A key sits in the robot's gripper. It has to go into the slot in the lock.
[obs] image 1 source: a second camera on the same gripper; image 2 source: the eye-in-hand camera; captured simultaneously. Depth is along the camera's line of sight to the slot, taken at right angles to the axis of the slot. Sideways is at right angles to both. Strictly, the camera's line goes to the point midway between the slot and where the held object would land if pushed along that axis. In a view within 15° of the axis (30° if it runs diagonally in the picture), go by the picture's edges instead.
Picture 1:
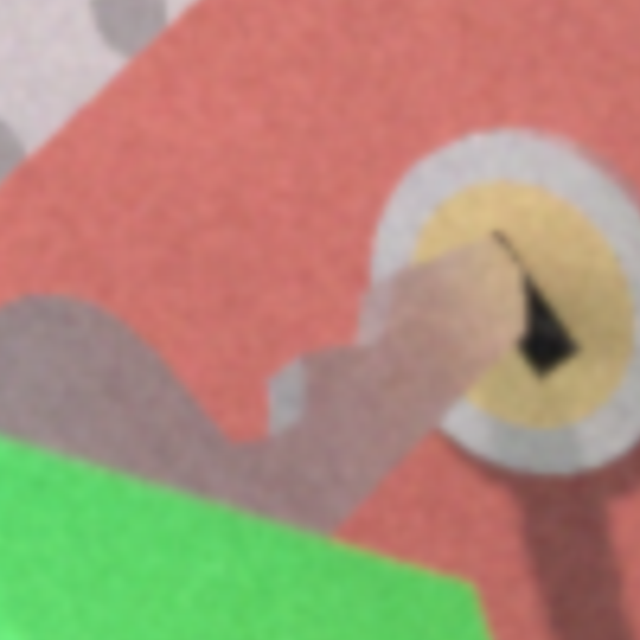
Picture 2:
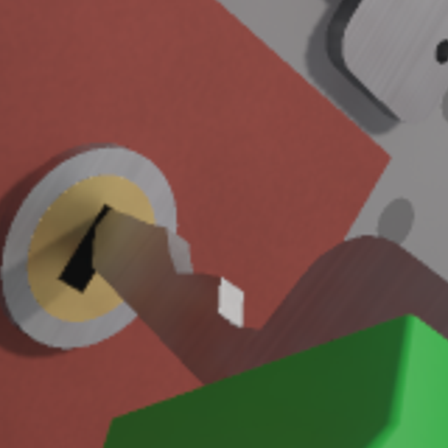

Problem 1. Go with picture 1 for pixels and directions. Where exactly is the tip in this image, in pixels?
(490, 263)
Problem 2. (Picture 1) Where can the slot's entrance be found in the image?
(519, 304)
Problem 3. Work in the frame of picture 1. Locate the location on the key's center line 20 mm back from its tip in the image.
(291, 457)
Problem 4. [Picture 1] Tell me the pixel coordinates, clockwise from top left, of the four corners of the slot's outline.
(457, 260), (498, 228), (583, 350), (539, 381)
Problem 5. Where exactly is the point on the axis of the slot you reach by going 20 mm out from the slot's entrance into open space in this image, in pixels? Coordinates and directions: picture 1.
(295, 422)
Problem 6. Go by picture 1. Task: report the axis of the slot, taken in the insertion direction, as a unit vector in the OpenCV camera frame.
[0.63, -0.16, 0.76]
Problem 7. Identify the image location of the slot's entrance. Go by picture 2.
(93, 248)
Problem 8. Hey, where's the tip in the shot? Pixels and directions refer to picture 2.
(114, 226)
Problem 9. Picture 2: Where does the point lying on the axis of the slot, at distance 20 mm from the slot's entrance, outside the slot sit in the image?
(245, 331)
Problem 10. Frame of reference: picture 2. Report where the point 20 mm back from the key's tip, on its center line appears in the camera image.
(228, 338)
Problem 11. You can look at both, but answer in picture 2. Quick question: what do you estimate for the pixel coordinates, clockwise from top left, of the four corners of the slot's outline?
(104, 202), (128, 219), (82, 294), (57, 278)
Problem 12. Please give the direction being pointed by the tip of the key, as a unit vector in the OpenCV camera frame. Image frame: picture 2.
[-0.54, -0.32, 0.78]
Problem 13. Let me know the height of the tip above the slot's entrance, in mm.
0.4 mm
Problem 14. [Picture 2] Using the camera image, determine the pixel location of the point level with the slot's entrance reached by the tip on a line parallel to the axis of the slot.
(111, 224)
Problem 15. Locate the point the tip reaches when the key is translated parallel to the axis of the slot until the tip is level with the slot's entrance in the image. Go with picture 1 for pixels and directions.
(494, 261)
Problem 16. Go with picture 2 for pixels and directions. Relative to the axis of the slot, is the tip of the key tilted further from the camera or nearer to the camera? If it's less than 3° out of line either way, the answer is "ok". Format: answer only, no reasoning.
further
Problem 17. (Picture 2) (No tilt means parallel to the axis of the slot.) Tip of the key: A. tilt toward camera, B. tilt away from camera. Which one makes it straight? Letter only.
A
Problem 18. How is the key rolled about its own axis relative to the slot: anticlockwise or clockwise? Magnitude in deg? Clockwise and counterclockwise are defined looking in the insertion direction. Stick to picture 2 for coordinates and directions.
0°
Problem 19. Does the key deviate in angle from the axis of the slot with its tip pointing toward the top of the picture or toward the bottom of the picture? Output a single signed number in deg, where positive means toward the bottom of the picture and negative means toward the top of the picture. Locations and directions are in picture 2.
-10
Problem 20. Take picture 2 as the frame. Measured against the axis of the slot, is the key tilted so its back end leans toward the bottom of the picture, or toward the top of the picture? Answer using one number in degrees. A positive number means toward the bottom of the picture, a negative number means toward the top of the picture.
10
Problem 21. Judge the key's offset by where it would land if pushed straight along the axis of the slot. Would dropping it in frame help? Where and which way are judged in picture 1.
Yes
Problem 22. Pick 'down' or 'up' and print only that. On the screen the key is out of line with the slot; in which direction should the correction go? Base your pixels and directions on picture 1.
down
